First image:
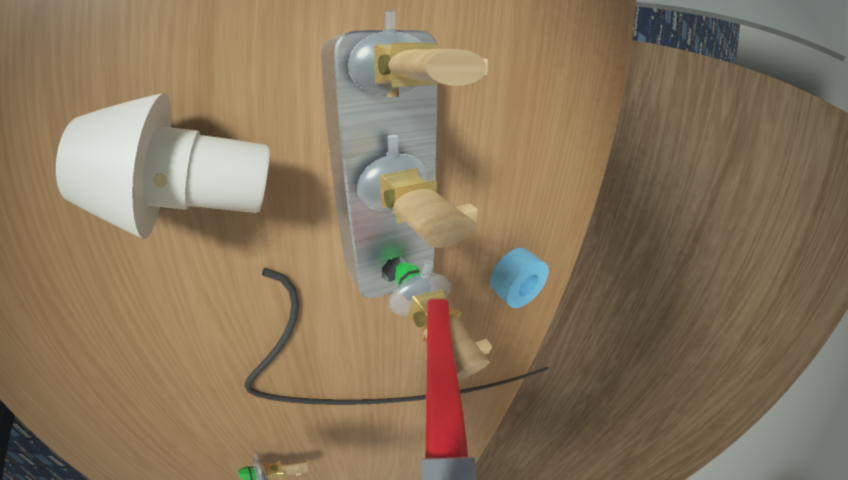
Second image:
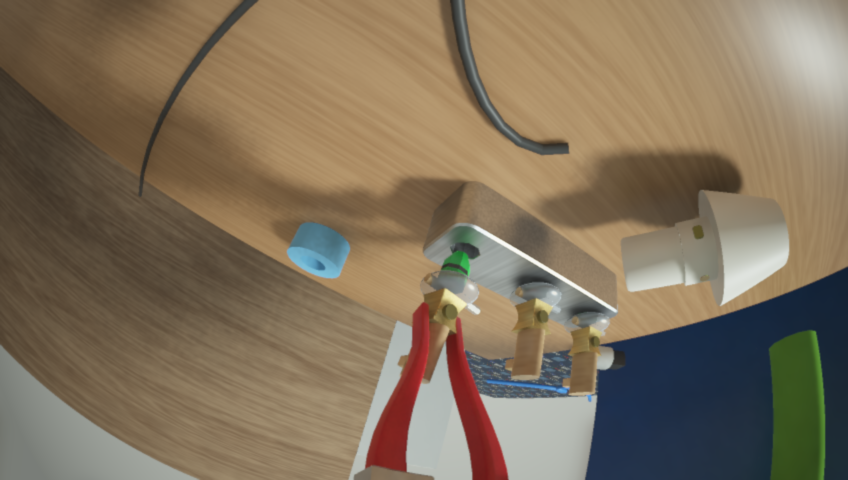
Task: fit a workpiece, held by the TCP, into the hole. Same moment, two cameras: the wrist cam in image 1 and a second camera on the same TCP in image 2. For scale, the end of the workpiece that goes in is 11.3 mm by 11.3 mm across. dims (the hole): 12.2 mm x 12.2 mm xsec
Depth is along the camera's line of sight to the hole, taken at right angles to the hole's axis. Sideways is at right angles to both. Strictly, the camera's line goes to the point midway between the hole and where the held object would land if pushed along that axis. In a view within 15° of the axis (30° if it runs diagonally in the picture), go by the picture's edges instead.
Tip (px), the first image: [402, 267]
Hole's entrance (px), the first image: [394, 269]
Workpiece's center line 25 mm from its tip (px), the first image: [428, 306]
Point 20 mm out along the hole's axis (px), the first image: [414, 296]
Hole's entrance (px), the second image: [465, 251]
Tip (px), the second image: [461, 255]
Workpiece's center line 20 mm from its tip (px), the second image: [447, 293]
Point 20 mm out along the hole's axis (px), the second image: [456, 292]
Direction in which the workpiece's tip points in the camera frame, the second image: [0.34, -0.75, 0.56]
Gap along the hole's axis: 1 mm
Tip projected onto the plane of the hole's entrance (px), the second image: [461, 254]
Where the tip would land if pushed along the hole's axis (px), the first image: [401, 266]
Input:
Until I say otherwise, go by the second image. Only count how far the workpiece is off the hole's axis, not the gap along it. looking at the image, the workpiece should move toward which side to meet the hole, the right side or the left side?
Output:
the right side
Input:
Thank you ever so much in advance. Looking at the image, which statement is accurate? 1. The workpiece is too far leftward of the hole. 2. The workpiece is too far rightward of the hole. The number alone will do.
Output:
1
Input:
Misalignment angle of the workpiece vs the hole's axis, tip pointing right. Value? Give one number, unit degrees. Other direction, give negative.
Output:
6
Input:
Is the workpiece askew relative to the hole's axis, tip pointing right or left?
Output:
Right
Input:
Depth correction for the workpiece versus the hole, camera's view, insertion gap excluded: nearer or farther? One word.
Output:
nearer
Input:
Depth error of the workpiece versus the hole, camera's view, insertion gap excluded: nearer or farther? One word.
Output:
farther
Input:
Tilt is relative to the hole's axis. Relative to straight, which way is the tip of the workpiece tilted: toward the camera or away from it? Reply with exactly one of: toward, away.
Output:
away
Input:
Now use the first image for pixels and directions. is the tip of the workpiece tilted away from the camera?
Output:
no
